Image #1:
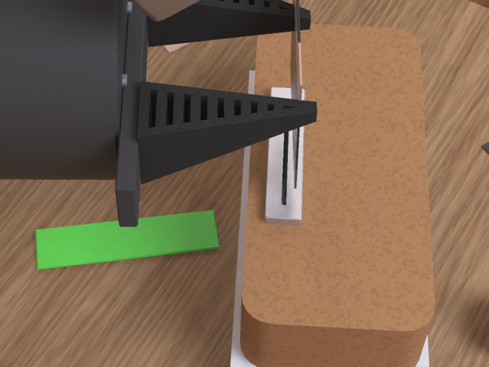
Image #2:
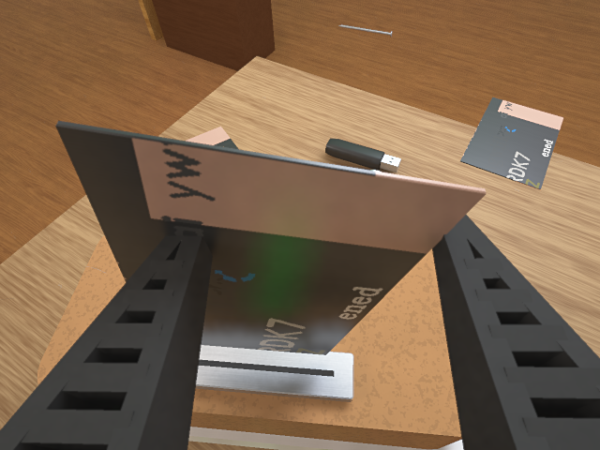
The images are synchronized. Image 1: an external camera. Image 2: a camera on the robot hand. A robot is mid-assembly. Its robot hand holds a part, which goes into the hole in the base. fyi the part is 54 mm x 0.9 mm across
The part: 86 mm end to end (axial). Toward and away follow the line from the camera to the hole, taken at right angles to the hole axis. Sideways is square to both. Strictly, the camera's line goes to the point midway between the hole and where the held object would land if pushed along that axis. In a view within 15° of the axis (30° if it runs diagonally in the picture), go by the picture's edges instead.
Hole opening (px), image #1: (285, 150)
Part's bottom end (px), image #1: (293, 127)
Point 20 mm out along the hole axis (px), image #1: (288, 119)
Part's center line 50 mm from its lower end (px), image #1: (295, 66)
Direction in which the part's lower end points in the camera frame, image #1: [0.02, 0.39, 0.92]
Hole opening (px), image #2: (252, 366)
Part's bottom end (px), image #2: (242, 347)
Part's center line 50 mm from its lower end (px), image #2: (259, 280)
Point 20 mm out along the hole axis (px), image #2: (243, 347)
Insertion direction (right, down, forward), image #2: [0.03, 0.59, 0.81]
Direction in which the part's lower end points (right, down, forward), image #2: [-0.20, 0.54, 0.82]
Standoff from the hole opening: 13 mm
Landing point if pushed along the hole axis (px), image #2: (247, 359)
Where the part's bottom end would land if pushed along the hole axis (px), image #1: (291, 146)
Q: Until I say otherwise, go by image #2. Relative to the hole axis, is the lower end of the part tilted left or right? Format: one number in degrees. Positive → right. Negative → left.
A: -10
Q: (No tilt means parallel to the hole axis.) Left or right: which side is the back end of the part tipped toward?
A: Right
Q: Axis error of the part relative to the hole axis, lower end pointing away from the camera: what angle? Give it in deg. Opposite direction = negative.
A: 9
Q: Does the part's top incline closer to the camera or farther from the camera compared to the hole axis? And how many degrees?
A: Closer, 9°
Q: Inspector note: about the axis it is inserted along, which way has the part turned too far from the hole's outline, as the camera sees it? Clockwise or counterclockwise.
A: counterclockwise
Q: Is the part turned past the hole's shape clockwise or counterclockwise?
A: counterclockwise
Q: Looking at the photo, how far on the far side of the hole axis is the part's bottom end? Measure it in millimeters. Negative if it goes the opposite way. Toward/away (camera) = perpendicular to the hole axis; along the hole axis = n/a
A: 3
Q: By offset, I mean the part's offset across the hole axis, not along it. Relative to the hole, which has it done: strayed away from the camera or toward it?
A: away
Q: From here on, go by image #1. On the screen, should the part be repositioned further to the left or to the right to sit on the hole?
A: It should be repositioned further to the left.
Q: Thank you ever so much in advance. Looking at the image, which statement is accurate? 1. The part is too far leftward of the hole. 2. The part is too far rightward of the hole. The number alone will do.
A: 2
